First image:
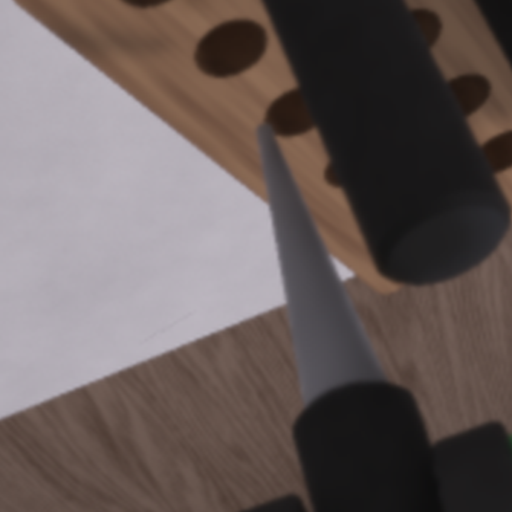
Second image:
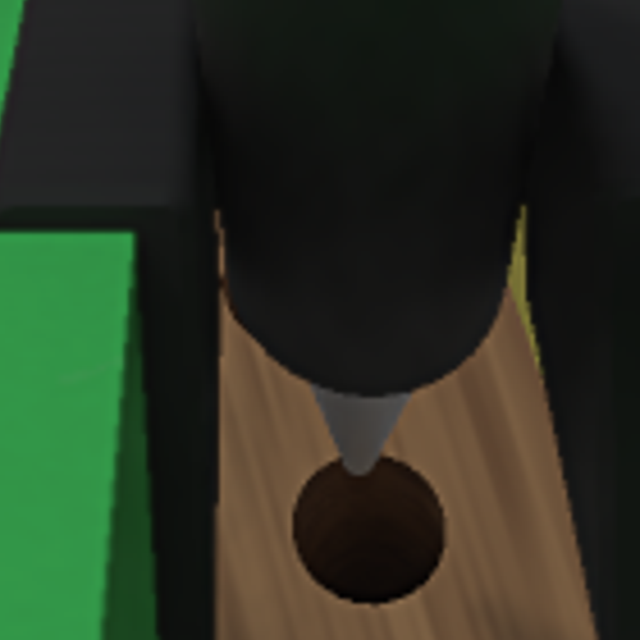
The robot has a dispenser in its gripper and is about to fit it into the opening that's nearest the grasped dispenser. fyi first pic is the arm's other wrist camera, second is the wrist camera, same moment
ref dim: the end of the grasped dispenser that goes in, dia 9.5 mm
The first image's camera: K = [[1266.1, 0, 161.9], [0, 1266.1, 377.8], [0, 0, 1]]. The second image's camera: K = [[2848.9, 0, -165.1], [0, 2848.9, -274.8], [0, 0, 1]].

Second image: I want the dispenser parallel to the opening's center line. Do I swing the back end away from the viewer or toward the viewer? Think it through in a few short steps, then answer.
Tip at (358,459)
50 mm back along its center line: (366,217)
If it were straight, that would be at (308,119)
The difference has a component of 102.2 px toward the viewer
At about 20.37 px/mm, that's 102.2 / 20.37 = 5.0 mm
Its back end leans asin(5.0 / 50) = 6° that way, so its tip points away from the viewer
=> Away
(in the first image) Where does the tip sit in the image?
(263,129)
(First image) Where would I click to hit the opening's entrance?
(231,48)
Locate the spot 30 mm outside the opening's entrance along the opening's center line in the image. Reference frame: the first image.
(302,228)
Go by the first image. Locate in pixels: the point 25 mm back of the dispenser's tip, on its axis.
(311,283)
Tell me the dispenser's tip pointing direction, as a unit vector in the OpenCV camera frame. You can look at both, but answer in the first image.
[-0.17, -0.80, 0.58]
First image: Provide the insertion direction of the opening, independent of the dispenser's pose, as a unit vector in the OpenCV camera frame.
[-0.25, -0.82, 0.51]
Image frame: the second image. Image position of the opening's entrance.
(368,527)
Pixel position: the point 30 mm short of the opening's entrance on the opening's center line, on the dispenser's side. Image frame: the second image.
(345,370)
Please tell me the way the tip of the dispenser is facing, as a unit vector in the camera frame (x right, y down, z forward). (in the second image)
[0.15, 0.45, 0.88]
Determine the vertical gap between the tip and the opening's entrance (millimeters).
14.2 mm
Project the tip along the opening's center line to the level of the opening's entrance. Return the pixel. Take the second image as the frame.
(368,528)
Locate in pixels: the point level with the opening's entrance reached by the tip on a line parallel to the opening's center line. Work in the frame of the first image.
(231,48)
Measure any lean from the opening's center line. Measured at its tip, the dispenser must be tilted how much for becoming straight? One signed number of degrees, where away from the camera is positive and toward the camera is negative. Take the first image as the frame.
-5°
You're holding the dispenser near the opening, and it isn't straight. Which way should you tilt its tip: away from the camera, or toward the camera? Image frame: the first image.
toward
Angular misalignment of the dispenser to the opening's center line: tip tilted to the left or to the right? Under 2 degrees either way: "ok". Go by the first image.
Right
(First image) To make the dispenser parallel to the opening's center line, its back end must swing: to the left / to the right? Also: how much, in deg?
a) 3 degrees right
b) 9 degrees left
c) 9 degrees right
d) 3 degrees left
a
